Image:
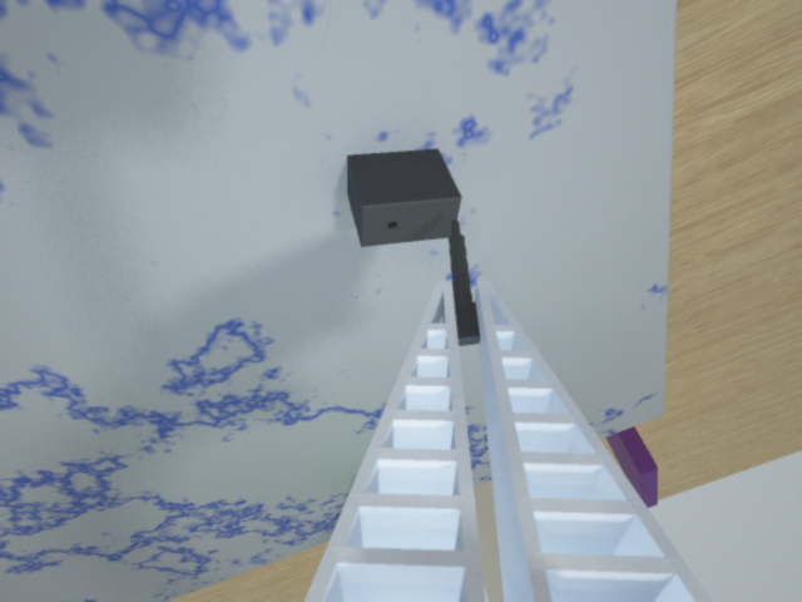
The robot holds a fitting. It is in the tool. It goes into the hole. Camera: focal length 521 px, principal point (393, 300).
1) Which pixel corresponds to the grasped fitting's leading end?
(454, 220)
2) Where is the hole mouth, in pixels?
(392, 225)
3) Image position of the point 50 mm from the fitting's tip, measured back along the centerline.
(462, 293)
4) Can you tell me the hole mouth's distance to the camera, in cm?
24.0 cm
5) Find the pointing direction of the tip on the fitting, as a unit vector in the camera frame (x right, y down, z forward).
[0.03, -0.64, 0.76]
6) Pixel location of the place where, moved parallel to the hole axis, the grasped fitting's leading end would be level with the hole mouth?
(447, 204)
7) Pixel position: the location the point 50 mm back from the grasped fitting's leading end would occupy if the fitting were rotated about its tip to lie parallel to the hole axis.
(493, 306)
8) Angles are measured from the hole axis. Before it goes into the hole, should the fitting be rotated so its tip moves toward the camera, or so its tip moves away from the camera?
It should be rotated so its tip moves toward the camera.
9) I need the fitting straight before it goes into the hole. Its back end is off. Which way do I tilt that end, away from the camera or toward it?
Away from the camera.
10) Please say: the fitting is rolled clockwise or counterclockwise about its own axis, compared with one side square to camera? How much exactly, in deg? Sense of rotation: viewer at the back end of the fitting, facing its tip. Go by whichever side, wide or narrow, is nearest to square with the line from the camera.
Hard to tell from this view: probably between 33 degrees clockwise and 11 degrees counterclockwise. I'd look again from closer, or from another side.
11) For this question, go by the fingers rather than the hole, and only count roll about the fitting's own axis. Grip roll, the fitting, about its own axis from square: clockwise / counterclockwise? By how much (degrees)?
Unclear from this view: probably between 25 degrees clockwise and 19 degrees counterclockwise. I'd look again from closer, or from another side.
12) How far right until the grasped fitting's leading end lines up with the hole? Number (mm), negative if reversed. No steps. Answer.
-26.5
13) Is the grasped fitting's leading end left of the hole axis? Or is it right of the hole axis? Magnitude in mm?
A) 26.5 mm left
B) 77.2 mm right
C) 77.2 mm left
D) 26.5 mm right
D
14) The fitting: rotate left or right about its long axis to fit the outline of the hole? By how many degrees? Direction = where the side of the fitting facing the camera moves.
Unclear from this view: probably between 4 degrees left and 41 degrees right. A closer look or another angle would help.
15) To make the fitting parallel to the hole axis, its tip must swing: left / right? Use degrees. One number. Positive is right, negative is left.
-11
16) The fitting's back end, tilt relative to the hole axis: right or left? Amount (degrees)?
left, 11 degrees
